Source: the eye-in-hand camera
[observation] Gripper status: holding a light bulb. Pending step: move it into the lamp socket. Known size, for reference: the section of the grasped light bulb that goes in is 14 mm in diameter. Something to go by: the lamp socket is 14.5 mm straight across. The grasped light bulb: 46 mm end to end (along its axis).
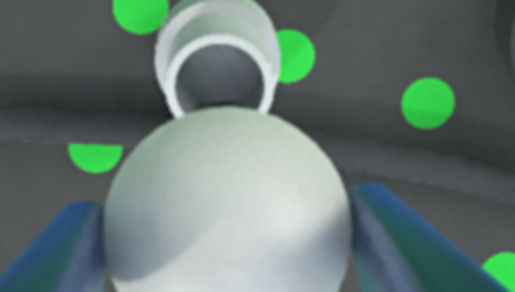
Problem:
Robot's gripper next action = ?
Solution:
It's lined up and straight, so push it straight in.
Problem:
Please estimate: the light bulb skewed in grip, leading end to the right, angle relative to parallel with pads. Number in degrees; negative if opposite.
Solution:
+0.4
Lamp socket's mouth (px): [219, 87]
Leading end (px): [223, 145]
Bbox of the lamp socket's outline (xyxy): [174, 43, 265, 130]
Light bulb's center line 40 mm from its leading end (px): [229, 262]
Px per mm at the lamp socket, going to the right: 6.3
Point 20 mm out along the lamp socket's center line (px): [222, 126]
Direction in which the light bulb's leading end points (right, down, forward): [-0.06, -0.39, 0.92]
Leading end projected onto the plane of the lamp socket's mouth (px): [219, 88]
